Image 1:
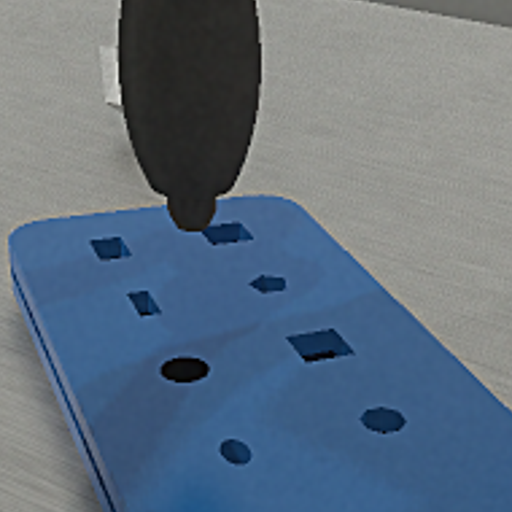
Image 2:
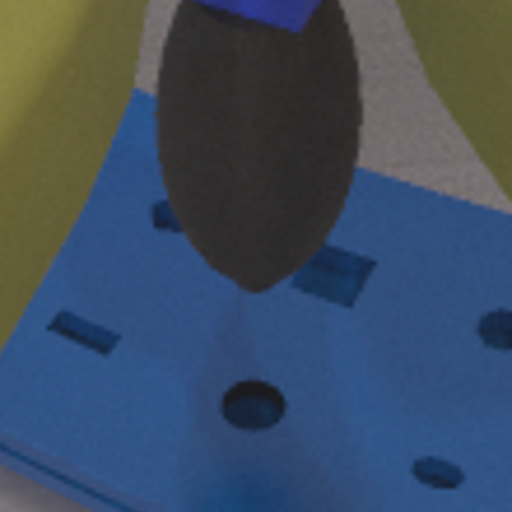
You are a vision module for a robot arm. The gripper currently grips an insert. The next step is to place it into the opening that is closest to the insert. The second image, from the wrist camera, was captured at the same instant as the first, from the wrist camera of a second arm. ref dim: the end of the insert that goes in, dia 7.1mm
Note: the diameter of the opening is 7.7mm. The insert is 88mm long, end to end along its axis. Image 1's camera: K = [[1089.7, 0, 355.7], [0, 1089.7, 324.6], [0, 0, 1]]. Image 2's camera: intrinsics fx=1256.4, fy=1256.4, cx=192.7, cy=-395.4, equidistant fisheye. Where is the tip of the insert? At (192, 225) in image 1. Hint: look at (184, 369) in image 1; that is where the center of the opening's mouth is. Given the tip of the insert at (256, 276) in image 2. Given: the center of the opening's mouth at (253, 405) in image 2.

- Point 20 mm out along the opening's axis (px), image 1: (182, 254)
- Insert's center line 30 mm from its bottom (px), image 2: (259, 77)
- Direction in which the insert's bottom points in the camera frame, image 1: [-0.06, 0.88, 0.47]
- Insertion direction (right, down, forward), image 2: [0.01, 0.93, 0.37]
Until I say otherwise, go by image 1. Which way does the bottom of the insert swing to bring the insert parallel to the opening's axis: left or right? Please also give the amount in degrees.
0 degrees
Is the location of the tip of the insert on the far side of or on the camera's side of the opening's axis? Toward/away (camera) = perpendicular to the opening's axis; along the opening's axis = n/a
Far side
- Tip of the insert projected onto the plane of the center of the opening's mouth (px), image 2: (251, 390)
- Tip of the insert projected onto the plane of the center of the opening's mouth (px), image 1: (194, 364)
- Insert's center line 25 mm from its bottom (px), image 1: (190, 56)
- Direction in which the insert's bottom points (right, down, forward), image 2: [0.02, 0.93, 0.36]
